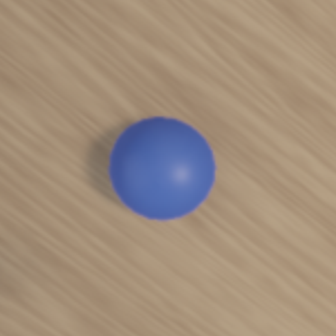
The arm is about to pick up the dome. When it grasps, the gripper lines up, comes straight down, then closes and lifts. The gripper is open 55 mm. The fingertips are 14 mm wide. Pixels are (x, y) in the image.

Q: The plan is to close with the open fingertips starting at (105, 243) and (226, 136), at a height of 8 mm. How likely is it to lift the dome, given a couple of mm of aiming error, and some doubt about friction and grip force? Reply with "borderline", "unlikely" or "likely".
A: borderline
